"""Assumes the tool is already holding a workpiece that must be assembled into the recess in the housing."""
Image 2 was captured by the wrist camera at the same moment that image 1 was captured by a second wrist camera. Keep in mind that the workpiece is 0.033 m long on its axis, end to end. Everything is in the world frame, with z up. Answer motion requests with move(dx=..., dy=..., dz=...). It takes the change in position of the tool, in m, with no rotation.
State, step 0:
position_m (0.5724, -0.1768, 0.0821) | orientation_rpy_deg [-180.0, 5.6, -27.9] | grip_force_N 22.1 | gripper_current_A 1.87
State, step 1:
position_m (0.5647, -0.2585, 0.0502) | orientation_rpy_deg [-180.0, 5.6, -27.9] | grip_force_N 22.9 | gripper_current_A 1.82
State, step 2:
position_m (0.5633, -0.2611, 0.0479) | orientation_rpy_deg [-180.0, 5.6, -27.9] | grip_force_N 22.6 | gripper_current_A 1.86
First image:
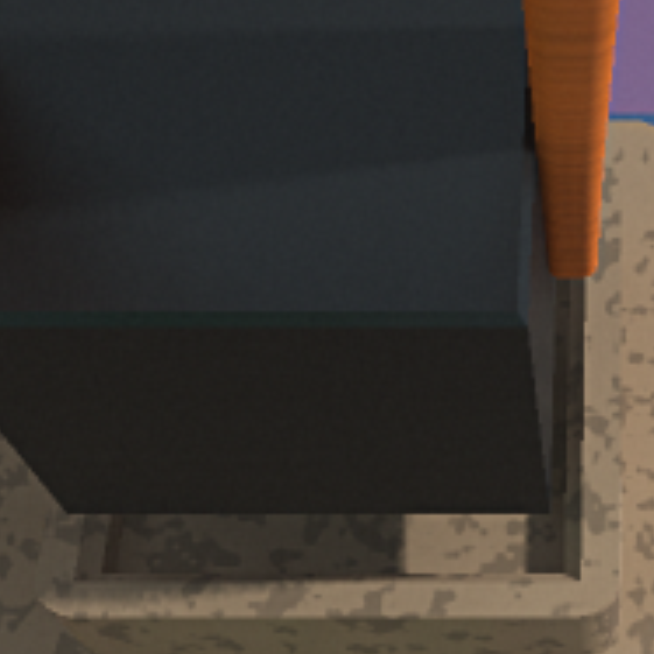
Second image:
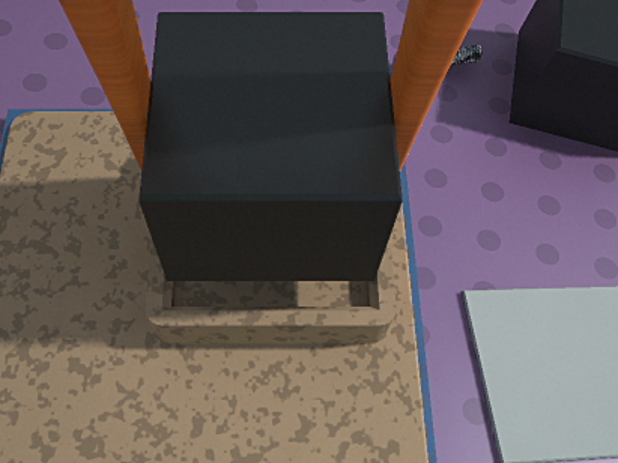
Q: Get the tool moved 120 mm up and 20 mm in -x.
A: move(dx=-0.0200, dy=0.0000, dz=0.1200)
